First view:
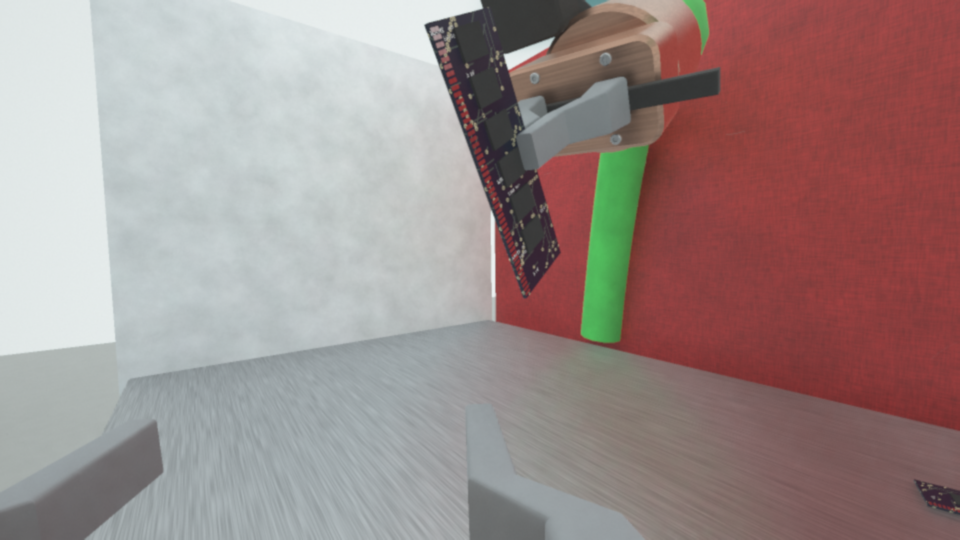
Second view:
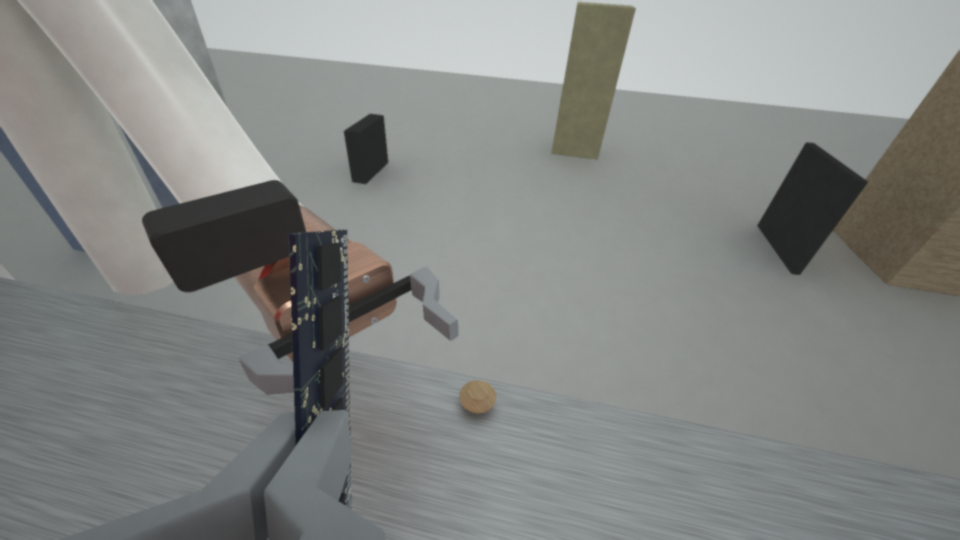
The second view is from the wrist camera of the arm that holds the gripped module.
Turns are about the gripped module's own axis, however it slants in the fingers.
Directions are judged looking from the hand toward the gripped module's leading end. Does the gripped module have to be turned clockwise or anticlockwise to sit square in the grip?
Anticlockwise

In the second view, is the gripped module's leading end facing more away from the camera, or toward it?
Away
